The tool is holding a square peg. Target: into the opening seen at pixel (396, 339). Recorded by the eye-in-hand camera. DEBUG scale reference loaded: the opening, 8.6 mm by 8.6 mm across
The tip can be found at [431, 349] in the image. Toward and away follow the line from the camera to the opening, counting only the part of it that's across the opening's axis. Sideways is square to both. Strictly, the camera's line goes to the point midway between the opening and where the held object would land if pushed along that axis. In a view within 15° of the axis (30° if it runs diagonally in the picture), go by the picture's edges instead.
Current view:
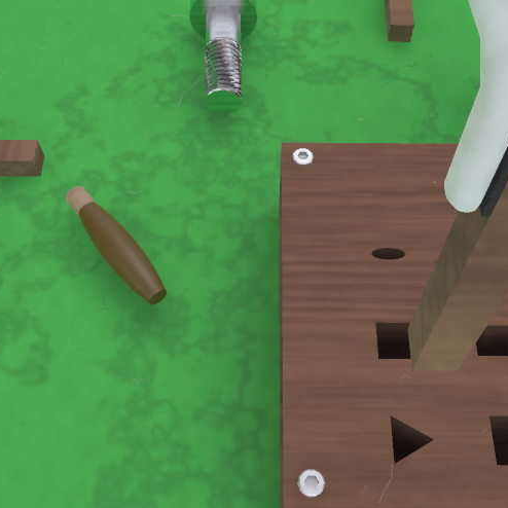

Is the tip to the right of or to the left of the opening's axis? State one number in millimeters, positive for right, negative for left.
+6.9

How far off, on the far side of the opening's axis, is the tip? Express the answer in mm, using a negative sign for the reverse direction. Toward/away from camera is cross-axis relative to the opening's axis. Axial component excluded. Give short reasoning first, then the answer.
Tip at [431, 349], opening at [396, 339]
Gap along the axis ≈ 26.3 mm
Pushed straight in, it lands at [406, 396]
Its miss has a component of 46.8 px to the near side
Scale that way ≈ 4.26 px/mm
Offset = 46.8 / 4.26 = 11.0 mm
So: -11.0
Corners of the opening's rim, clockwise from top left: [375, 321], [414, 322], [418, 358], [378, 358]
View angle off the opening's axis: 25°
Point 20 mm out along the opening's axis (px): [413, 300]
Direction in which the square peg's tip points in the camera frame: [0.00, 0.52, 0.86]
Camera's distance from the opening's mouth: 16.1 cm
